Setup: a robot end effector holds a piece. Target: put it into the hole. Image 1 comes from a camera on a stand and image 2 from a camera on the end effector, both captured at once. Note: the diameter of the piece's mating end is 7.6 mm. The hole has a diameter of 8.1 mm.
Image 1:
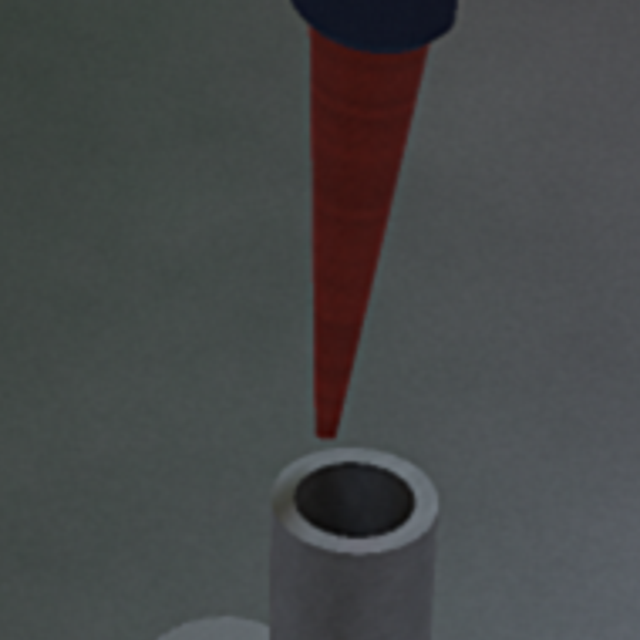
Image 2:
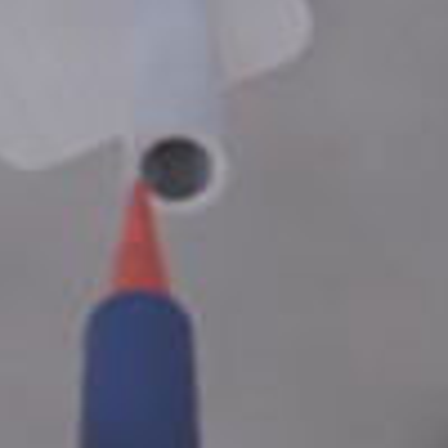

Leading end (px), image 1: (325, 433)
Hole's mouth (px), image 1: (354, 499)
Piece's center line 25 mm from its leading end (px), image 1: (363, 97)
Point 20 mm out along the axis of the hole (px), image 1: (362, 244)
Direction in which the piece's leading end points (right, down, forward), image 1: [-0.17, 0.68, 0.71]
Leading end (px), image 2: (137, 184)
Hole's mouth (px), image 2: (176, 169)
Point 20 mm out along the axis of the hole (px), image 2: (181, 272)
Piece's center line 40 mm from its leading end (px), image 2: (139, 390)
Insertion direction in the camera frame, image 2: [0.00, -0.40, 0.92]
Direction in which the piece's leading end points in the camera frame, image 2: [0.00, -0.32, 0.95]
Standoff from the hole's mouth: 2.6 mm
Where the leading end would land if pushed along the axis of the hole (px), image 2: (137, 172)
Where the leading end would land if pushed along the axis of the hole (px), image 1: (325, 464)

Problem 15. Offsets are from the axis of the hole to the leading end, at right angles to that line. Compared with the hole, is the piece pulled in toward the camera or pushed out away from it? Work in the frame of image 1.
Pushed out

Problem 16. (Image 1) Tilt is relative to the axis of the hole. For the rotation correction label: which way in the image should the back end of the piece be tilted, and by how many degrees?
Left, 4.2°

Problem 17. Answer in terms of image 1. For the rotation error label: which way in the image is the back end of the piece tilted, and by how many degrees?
Right, 4.2°

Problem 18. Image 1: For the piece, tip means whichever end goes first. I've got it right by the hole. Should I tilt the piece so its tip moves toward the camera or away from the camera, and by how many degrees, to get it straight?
Tip away from the camera, 2.0°

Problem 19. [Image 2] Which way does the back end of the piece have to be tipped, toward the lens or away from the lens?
Away from the lens

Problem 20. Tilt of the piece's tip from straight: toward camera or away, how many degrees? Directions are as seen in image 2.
Away, 4.7°
